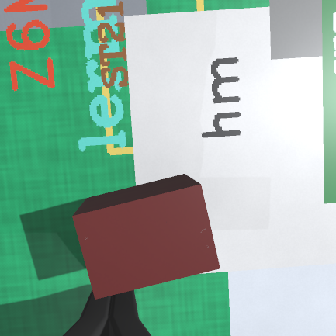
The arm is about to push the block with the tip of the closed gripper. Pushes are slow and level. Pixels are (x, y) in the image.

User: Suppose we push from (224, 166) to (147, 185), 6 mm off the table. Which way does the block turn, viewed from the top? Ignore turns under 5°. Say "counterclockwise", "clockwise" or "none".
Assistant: counterclockwise
